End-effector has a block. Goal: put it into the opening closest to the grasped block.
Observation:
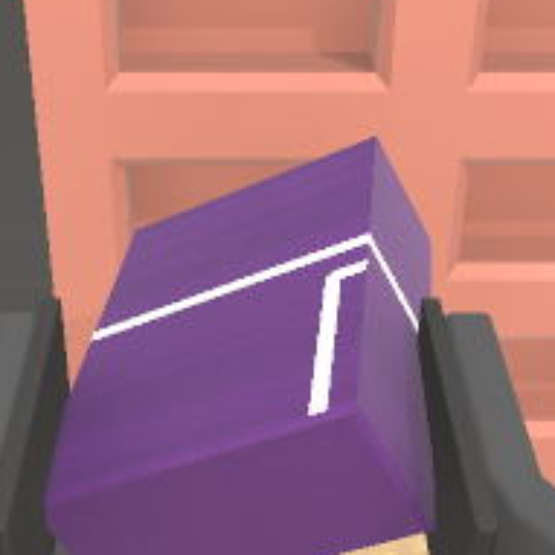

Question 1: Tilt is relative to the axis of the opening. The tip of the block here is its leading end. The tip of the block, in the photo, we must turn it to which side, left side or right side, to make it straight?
left
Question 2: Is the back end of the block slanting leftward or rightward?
It slants leftward.
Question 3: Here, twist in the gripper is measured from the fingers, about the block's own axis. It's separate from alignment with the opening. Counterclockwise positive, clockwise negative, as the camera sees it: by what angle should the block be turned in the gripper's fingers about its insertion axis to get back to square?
-28°
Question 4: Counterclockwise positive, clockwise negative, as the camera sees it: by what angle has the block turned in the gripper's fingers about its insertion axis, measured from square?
28°
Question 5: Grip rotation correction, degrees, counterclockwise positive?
-28°
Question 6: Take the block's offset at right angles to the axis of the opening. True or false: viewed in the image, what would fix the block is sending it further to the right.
False
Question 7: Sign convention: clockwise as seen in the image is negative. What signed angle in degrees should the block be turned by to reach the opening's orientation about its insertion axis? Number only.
-28
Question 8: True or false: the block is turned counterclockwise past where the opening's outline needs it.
True
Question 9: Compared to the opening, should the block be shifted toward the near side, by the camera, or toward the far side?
Toward the far side, 6.5 mm.
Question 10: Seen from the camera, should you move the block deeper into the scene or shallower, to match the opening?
Deeper
